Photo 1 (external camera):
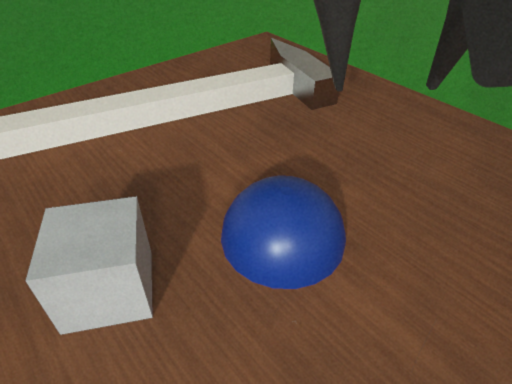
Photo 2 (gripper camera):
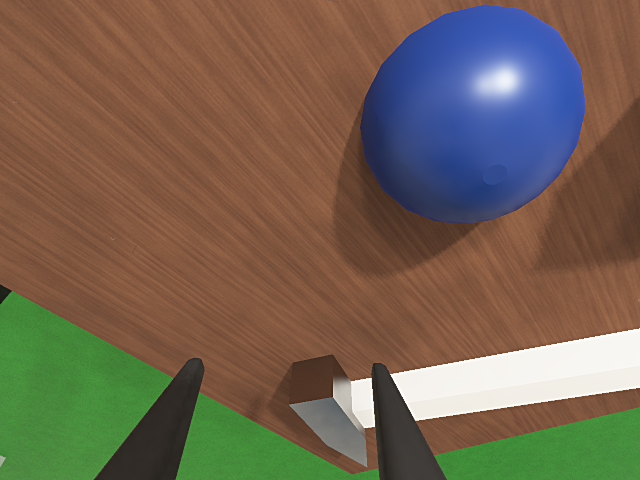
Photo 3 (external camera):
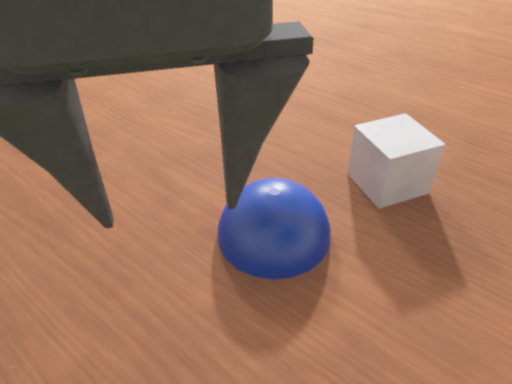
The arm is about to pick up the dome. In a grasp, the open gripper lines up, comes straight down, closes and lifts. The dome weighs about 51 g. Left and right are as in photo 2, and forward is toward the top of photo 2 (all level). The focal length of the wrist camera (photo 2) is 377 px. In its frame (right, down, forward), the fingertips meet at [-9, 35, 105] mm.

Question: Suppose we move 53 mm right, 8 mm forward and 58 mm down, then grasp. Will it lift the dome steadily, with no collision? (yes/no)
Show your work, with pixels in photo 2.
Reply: Open fingertips: [378, 217] and [502, 220]
Their height above the table: 10 mm
Way in: clear.
The fingers overlap it by 7 mm from their tips.
They only catch its edge, so the first finger pushes it aside.
Answer: no

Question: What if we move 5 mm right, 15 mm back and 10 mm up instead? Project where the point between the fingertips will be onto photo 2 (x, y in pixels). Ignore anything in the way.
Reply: [305, 426]

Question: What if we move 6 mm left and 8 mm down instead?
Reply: [270, 341]
